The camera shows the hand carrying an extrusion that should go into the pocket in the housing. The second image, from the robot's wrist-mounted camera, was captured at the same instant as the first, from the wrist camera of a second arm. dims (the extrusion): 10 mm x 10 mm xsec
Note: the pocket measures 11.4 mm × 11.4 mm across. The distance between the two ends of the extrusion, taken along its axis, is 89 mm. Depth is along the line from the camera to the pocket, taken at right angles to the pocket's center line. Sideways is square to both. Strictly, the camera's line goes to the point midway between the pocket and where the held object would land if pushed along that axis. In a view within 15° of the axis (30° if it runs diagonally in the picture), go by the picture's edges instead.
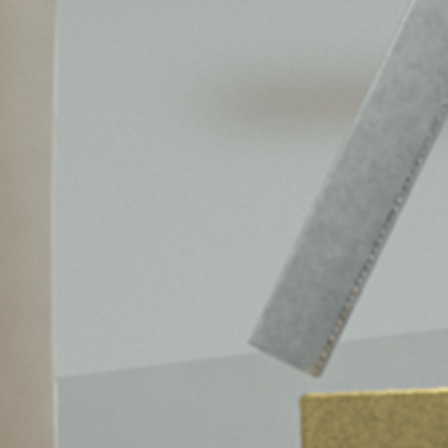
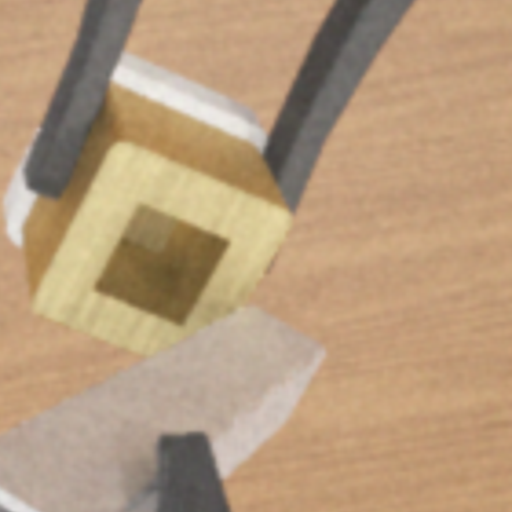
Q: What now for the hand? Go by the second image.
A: Swing the extrusion's back end 14° right and 26° farther from the camera, pivoting on its tip. Shift the extrusion 7.0 mm left and 12.5 mm closer to the camera. Then push it straight in.
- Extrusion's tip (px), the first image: (285, 360)
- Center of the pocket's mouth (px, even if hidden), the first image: (388, 398)
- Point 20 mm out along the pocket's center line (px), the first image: (382, 249)
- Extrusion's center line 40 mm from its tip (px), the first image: (416, 88)
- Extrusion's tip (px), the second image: (265, 364)
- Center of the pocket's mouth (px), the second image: (161, 265)
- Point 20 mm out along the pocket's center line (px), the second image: (187, 350)
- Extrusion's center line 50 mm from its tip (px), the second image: (145, 449)
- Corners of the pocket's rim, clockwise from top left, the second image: (138, 201), (232, 240), (183, 327), (91, 290)
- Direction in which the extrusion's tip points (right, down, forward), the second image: [0.34, -0.18, 0.92]
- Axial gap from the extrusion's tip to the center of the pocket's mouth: 6.1 mm
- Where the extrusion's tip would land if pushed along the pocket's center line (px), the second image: (255, 339)
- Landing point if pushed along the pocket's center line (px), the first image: (286, 405)
